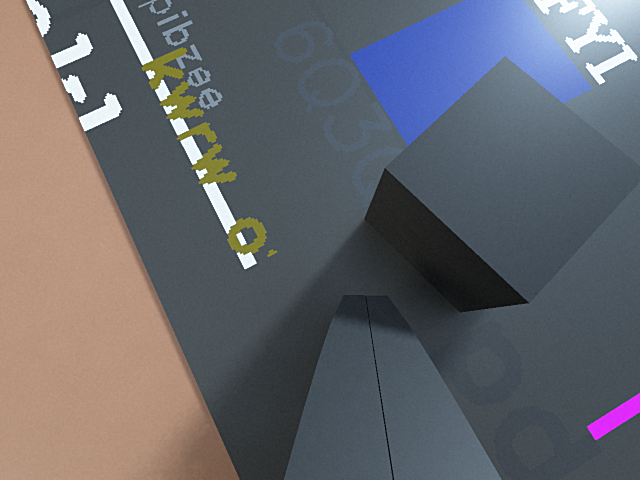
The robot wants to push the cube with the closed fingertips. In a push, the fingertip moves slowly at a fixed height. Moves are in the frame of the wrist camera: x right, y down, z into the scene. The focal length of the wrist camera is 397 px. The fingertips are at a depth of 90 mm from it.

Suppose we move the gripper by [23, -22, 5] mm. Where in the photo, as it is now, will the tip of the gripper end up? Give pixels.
[455, 221]

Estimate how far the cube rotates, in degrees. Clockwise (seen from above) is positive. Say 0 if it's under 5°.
0

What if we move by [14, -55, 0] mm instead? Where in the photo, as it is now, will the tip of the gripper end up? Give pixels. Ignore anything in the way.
[423, 71]

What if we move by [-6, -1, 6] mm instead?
[335, 306]

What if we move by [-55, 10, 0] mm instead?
[118, 361]

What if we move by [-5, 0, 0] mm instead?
[340, 315]

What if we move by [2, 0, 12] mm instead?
[363, 306]
